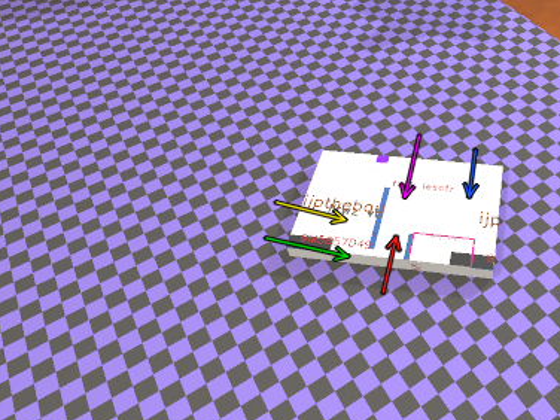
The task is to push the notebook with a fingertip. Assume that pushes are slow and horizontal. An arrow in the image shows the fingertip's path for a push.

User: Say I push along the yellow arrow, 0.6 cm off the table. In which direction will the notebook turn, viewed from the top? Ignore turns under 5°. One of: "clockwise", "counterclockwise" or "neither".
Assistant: counterclockwise
